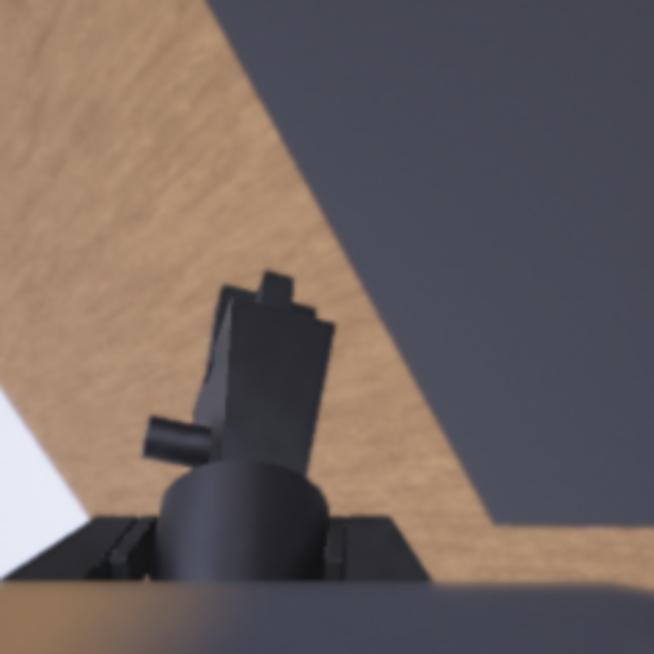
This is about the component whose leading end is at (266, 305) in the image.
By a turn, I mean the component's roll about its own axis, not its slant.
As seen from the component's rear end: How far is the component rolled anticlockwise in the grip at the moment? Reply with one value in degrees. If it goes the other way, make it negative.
-19.6
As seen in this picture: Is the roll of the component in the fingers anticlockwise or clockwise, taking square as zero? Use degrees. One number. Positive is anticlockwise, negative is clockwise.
-19.6
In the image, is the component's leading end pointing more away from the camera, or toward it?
away
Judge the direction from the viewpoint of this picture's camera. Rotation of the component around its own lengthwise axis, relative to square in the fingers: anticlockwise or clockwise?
clockwise
